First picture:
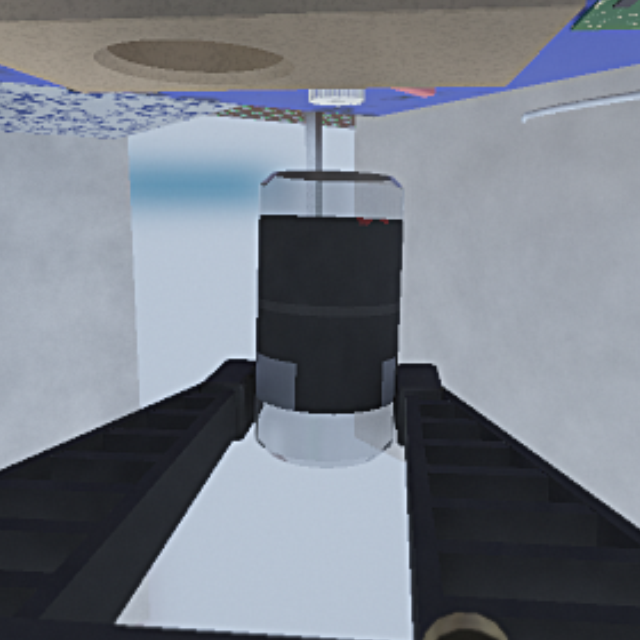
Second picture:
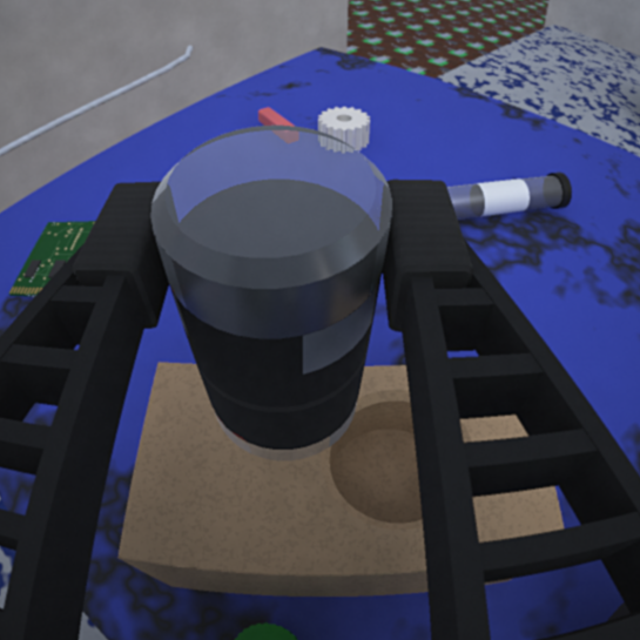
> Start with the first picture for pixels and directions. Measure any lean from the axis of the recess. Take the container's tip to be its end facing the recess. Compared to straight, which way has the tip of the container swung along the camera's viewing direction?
Away from the camera
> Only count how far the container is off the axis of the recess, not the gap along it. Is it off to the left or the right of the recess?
right
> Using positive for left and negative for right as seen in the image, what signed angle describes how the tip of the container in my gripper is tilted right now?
-2°
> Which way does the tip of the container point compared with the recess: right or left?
Right
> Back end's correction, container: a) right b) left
a
